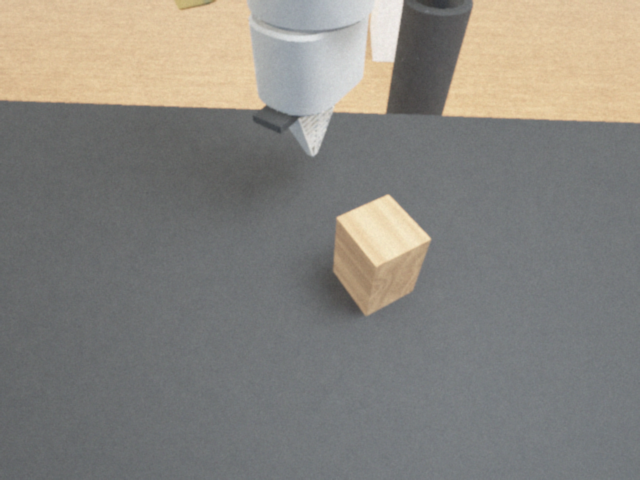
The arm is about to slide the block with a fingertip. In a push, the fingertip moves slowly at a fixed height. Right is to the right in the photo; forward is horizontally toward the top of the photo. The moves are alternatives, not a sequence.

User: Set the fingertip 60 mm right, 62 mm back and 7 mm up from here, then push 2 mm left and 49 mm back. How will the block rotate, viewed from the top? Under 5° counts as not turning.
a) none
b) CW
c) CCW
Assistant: b

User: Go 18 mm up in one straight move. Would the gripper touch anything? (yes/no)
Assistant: no

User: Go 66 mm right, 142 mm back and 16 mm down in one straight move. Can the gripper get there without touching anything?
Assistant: No.

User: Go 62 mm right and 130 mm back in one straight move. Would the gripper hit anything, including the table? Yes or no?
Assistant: Yes

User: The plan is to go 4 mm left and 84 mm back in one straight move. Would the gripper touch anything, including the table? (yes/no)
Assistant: no
